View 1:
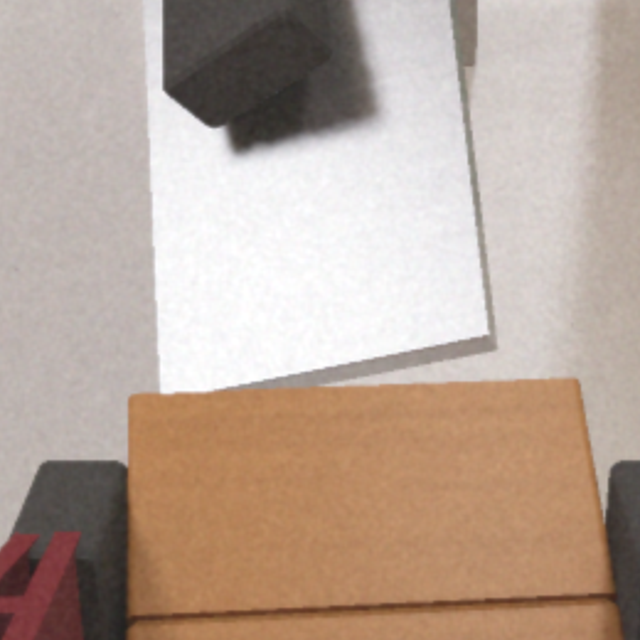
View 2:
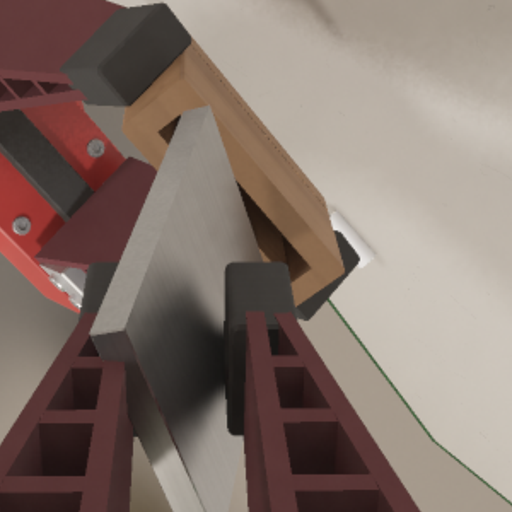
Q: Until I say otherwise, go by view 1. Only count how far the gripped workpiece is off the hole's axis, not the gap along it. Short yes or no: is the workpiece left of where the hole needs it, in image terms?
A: Yes

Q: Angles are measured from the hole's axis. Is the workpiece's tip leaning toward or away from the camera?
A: It's leaning away from the camera.

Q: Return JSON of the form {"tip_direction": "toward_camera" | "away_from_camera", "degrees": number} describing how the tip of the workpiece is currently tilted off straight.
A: {"tip_direction": "away_from_camera", "degrees": 12.9}
